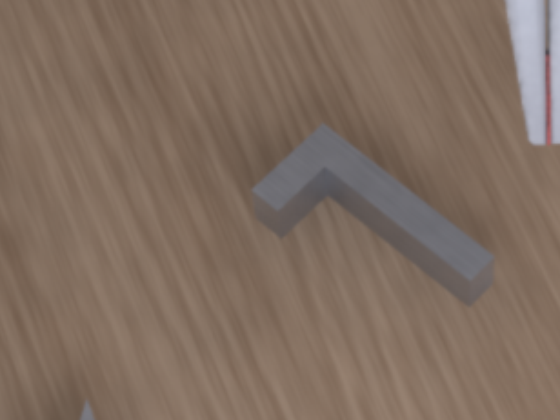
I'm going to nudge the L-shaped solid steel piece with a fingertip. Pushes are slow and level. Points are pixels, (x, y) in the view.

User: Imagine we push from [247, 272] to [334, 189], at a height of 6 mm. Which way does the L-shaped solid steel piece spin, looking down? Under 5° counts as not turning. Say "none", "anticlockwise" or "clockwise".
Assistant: clockwise
